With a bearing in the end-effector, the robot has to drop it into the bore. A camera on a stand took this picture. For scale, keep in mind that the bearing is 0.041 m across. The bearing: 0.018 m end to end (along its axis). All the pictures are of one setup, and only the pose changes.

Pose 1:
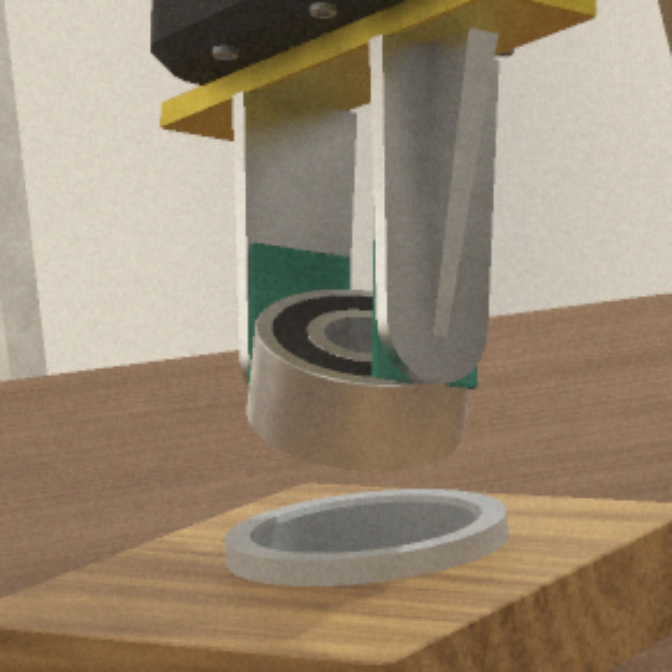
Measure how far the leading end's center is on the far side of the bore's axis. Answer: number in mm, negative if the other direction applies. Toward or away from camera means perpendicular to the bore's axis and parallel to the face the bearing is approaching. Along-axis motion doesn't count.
0.0
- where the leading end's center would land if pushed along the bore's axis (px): (366, 522)

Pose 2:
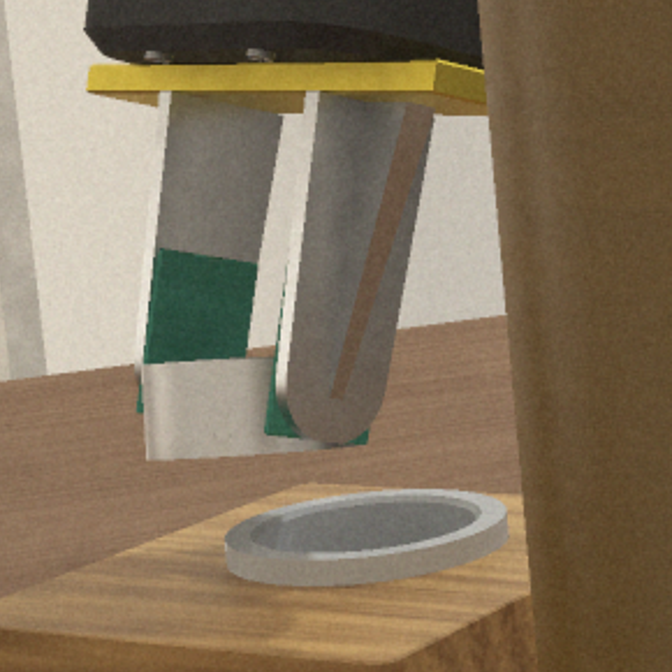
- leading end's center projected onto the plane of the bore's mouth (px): (265, 530)

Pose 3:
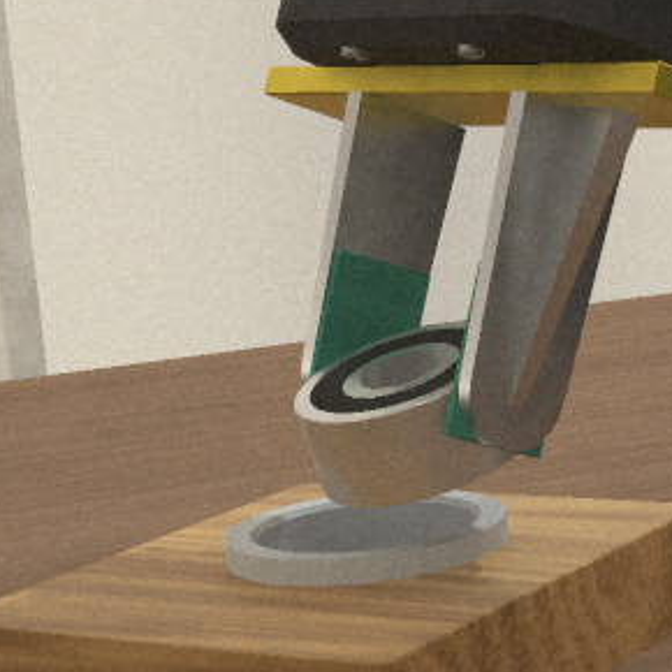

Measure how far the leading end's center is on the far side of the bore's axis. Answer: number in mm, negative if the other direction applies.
-10.8
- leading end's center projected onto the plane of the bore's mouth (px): (436, 528)

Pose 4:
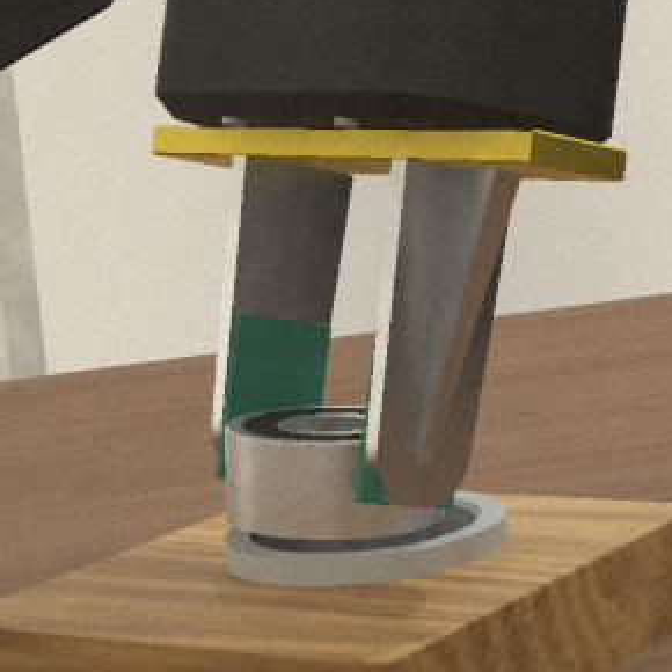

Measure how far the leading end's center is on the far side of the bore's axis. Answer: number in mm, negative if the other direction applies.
-0.3
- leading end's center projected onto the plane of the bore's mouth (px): (336, 526)

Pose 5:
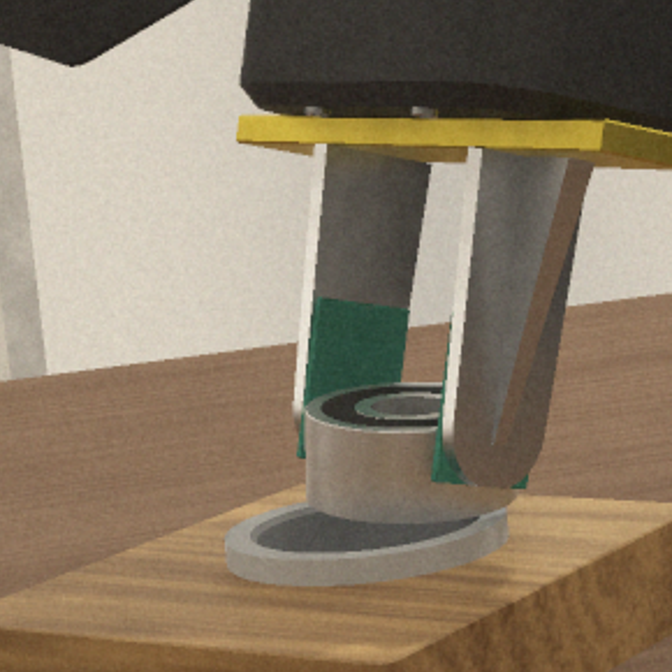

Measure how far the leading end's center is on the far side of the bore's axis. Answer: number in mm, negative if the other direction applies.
11.2
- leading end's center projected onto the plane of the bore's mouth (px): (413, 504)

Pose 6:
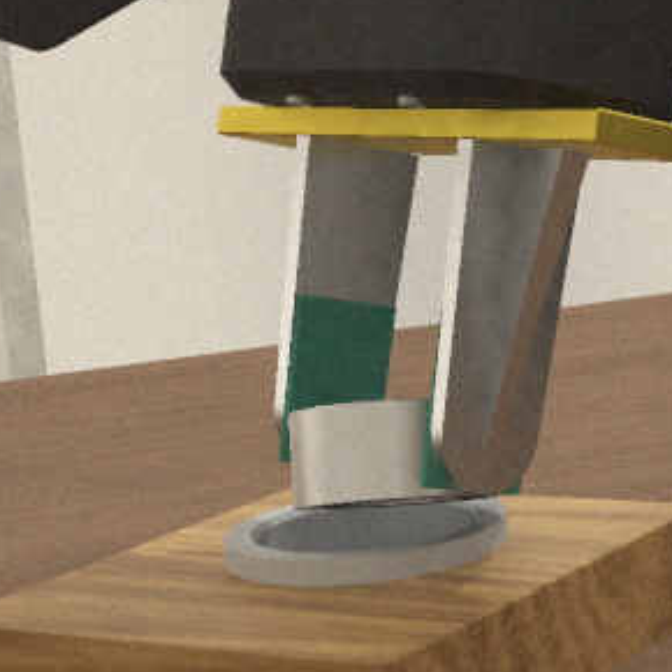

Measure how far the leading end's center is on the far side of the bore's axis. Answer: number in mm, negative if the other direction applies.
-9.9
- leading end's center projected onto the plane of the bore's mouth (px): (407, 530)

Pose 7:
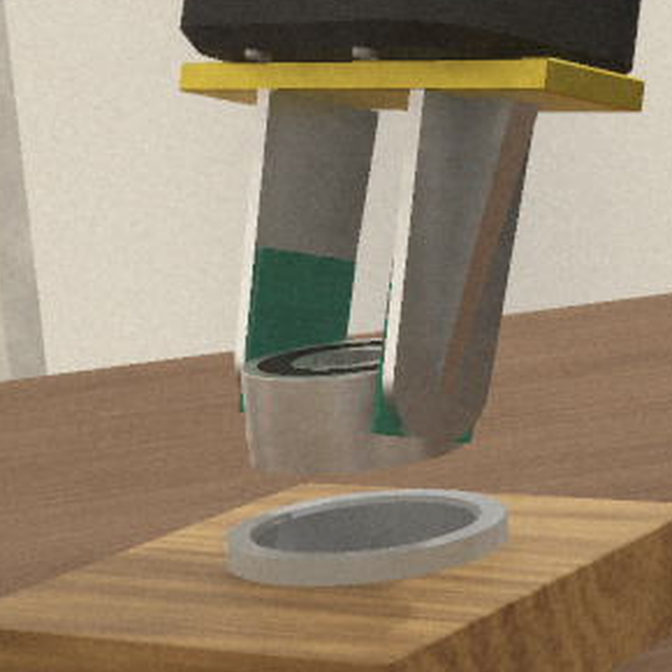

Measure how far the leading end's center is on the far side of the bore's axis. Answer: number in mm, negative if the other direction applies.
0.0
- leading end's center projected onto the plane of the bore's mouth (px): (366, 522)

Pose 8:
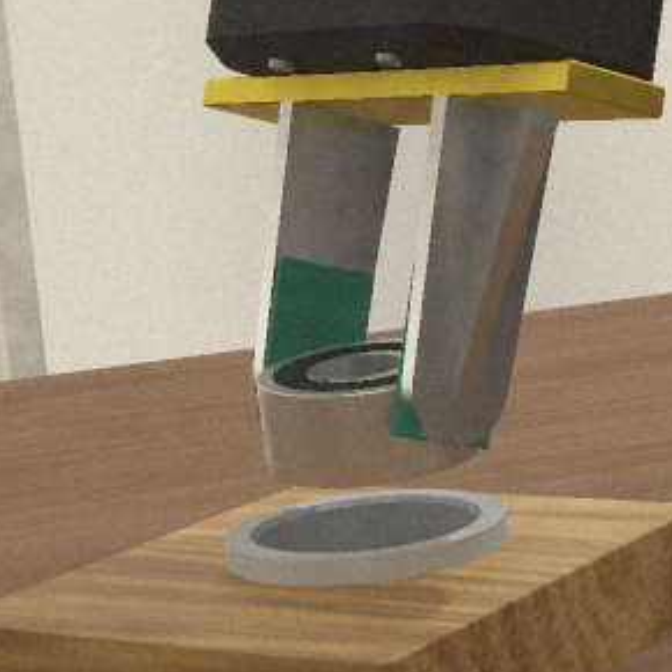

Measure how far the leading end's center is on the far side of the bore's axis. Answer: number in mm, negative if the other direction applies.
2.5
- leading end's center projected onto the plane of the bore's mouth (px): (382, 517)
